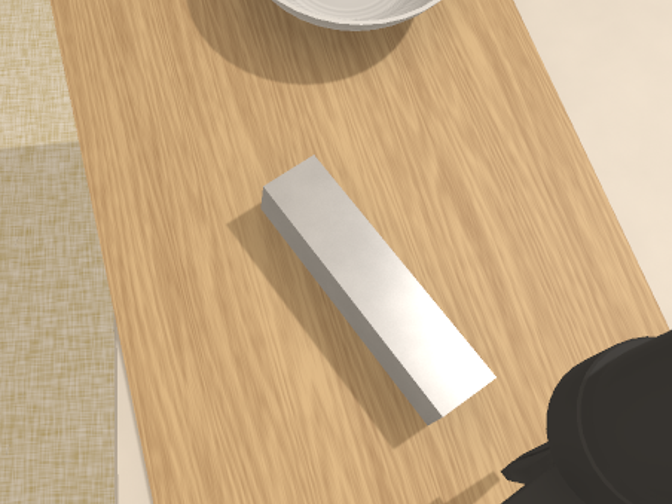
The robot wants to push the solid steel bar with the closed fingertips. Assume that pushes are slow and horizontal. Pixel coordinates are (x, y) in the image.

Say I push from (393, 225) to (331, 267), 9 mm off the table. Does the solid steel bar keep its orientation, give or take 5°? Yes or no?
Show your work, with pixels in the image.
In the image, it goes mostly left.
The center of mass is at (369, 286).
The push's line passes above the center of mass.
Pushing left, above the center of mass, turns it counterclockwise.
Answer: No
